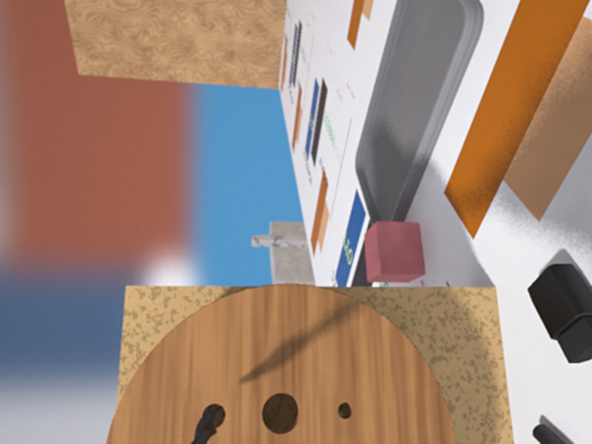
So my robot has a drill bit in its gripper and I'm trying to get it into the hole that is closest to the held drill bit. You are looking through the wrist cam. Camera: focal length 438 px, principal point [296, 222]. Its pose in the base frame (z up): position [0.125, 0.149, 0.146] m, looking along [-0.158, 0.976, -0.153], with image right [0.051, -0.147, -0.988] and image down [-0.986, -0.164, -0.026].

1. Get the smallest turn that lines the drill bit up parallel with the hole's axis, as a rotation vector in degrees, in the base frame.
[7, 3, 14]

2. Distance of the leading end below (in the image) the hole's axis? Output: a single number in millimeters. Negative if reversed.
-4

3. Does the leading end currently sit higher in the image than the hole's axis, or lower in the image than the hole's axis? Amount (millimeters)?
Higher, 4 mm

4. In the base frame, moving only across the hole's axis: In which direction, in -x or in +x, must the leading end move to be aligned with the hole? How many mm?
-x, 4 mm

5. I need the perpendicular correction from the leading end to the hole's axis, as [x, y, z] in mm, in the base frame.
[-3.6, -1.5, 0.2]

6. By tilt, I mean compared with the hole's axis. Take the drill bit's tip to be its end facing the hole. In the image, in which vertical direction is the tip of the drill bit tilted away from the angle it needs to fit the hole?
Up

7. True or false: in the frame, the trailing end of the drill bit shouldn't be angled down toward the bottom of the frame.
True

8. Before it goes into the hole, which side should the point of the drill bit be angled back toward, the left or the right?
It should be angled back toward the left.

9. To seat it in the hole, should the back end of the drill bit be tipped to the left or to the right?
right

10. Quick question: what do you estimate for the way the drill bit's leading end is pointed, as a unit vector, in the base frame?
[-0.15, 0.98, -0.13]

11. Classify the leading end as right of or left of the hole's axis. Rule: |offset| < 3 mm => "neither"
neither

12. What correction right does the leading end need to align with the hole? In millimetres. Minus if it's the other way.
0
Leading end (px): [214, 410]
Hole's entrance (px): [213, 416]
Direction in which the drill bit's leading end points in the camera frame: [-0.02, -0.01, 1.00]
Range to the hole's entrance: 20.3 cm
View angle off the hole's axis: 10.2°
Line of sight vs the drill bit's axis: 25.2°
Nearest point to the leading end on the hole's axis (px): [213, 420]
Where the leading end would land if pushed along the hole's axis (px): [214, 405]
